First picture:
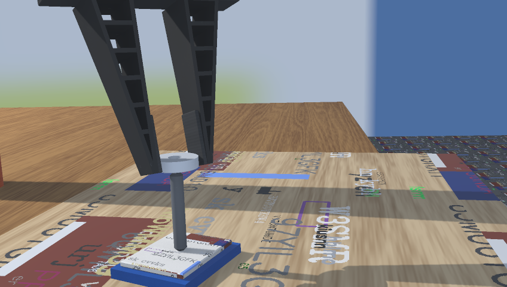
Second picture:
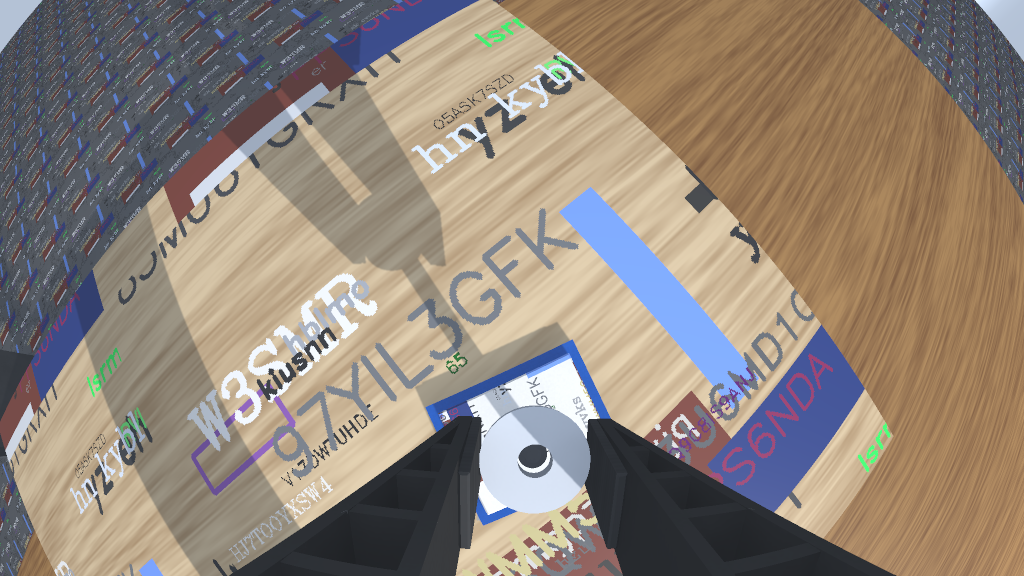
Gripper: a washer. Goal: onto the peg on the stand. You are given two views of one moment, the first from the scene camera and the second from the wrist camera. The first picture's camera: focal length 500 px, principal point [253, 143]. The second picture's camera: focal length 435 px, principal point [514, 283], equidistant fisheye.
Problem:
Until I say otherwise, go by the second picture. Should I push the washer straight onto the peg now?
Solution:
Yes. It's lined up and straight, so guide it straight on.
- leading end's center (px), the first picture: [175, 167]
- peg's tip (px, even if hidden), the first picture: [176, 172]
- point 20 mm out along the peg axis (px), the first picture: [174, 139]
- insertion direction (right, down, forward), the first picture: [0.03, 0.98, 0.18]
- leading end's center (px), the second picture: [533, 456]
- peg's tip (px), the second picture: [532, 455]
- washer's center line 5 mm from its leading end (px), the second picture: [534, 460]
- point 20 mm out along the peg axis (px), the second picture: [537, 470]
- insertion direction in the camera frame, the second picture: [-0.01, 0.23, 0.97]
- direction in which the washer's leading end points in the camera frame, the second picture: [-0.01, 0.23, 0.97]
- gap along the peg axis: 0.0028 m
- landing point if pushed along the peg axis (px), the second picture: [533, 455]
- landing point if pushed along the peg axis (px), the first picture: [176, 172]

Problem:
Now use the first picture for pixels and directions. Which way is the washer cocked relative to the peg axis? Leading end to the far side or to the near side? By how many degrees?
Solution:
0°
